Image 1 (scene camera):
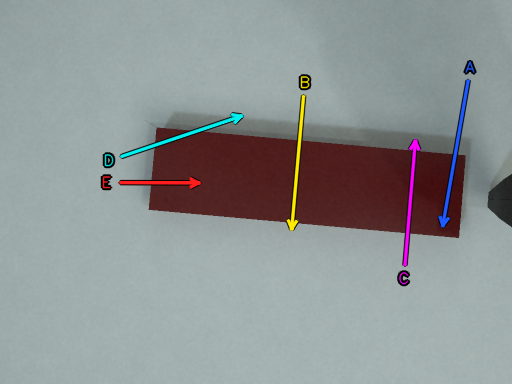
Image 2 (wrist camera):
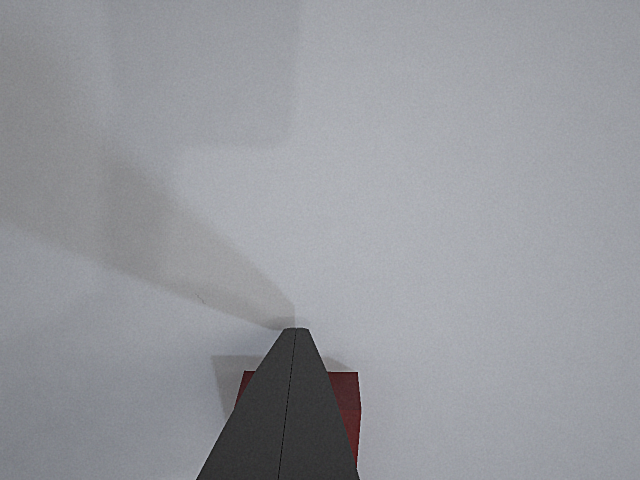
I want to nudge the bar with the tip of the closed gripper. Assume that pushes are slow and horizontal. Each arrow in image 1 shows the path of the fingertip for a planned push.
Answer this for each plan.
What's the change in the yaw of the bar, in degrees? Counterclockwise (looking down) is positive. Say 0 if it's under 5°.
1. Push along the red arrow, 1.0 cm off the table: 0
